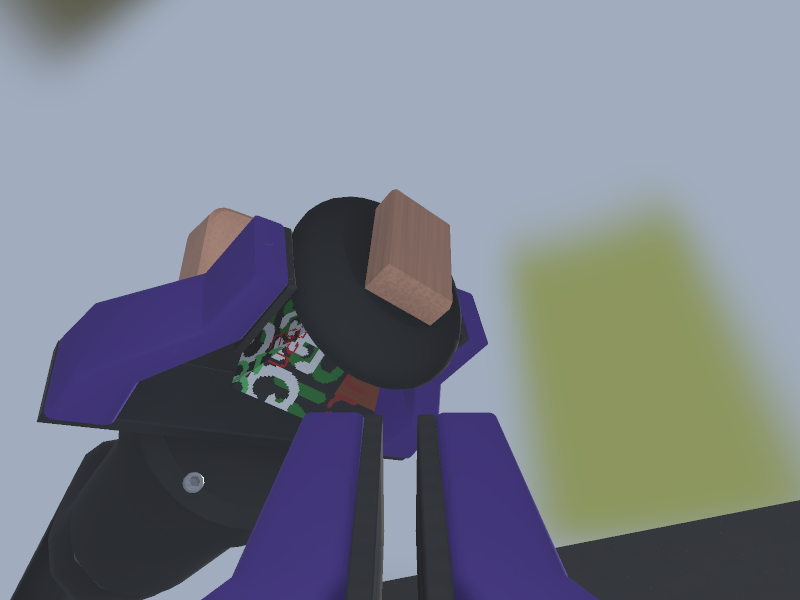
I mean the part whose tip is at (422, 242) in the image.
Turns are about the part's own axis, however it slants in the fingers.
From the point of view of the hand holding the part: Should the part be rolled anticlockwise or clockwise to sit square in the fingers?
Clockwise
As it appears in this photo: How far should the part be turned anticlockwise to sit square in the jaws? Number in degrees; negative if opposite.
16
